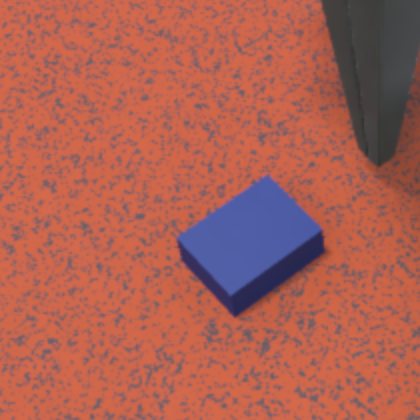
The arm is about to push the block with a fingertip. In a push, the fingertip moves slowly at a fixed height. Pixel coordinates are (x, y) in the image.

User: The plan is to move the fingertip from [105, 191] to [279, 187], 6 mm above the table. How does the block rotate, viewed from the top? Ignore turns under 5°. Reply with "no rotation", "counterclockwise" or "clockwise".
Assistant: clockwise
